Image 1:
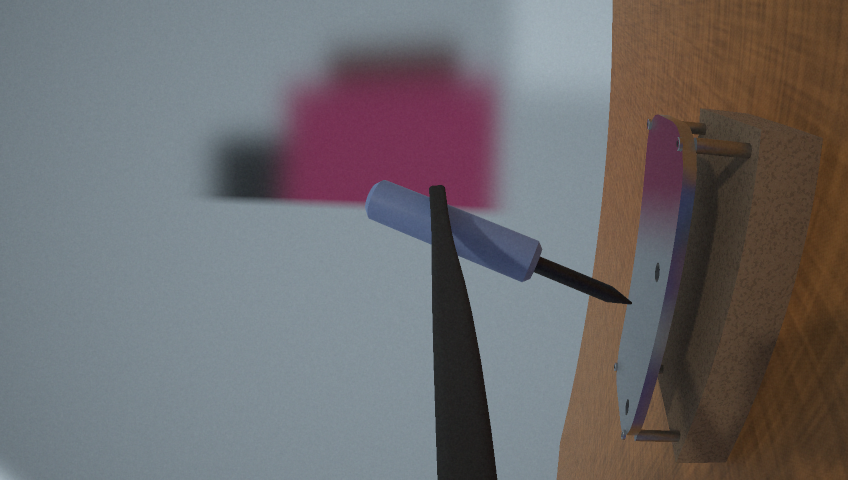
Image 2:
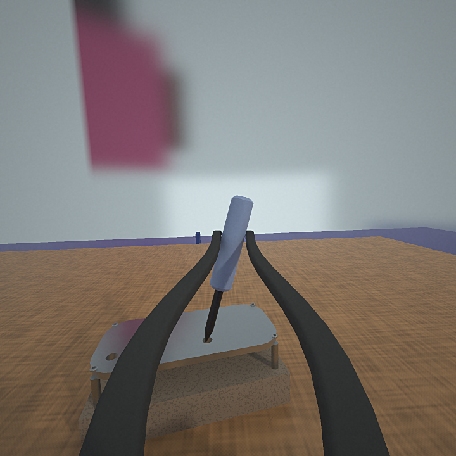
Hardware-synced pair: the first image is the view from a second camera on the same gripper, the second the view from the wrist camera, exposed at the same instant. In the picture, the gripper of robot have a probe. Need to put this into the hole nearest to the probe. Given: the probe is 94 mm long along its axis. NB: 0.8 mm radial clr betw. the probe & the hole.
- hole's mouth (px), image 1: [657, 272]
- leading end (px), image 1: [631, 303]
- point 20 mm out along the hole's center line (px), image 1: [604, 269]
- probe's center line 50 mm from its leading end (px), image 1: [491, 245]
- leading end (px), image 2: [205, 341]
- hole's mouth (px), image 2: [207, 340]
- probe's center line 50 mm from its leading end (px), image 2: [226, 264]
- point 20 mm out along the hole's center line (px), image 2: [206, 313]
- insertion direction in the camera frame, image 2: [0.03, 0.99, 0.13]
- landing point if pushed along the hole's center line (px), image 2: [206, 359]
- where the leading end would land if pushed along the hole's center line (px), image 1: [666, 305]
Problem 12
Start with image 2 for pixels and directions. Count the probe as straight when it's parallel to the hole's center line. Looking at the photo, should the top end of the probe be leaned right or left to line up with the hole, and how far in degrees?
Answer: Left, 17°
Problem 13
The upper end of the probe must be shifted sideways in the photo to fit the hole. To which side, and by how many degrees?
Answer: Left, 17°
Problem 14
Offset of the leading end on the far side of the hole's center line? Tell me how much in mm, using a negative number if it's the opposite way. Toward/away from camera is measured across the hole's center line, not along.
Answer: -19
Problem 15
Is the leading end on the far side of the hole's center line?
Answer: no
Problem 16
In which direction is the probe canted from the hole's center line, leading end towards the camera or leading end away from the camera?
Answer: towards
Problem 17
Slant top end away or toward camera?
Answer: toward
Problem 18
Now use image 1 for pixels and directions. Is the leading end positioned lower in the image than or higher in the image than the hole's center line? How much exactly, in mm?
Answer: lower, 11 mm
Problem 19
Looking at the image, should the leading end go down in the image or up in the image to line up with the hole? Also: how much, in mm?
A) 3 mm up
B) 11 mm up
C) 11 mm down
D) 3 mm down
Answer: B
